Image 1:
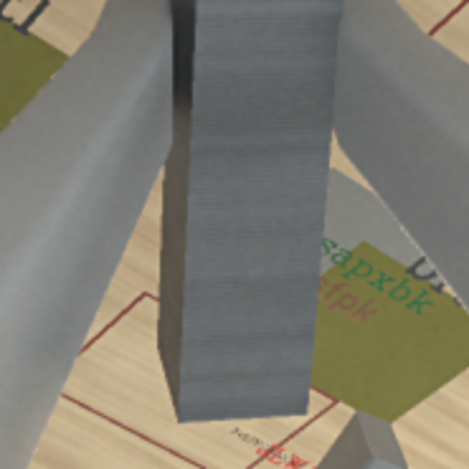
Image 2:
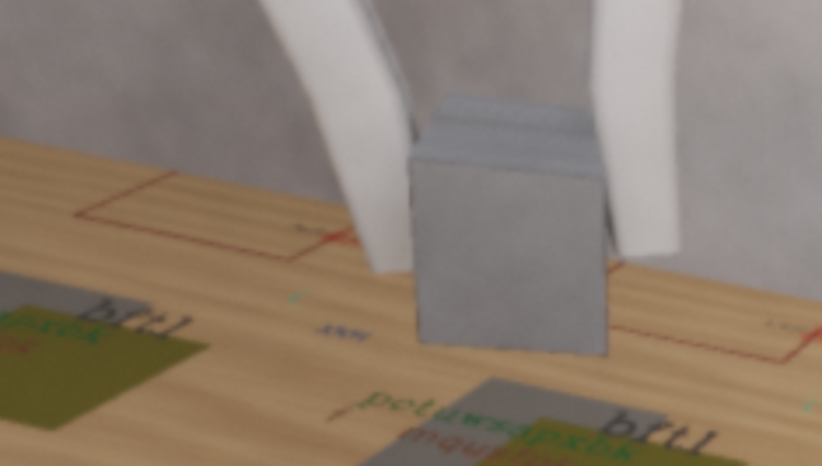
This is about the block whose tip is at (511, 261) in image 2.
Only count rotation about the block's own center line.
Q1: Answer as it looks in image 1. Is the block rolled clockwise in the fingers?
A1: No
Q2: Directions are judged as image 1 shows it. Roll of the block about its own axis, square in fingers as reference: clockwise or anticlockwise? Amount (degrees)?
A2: Anticlockwise, 9 deg
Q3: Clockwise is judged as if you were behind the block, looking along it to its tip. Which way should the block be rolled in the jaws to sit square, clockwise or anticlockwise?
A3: Clockwise
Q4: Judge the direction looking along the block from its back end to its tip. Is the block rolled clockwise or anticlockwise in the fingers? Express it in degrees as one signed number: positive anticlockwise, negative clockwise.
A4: 9
